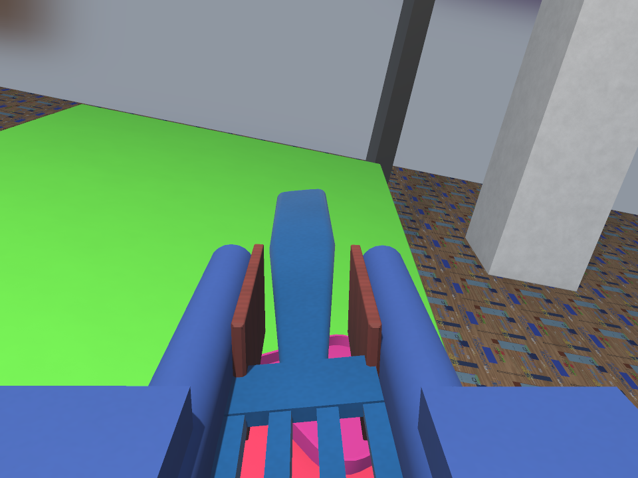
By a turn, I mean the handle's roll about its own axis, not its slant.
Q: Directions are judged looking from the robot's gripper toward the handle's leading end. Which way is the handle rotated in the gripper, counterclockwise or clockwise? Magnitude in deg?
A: Counterclockwise, 5.5 degrees

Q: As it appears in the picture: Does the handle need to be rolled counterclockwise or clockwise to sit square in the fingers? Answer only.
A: Clockwise
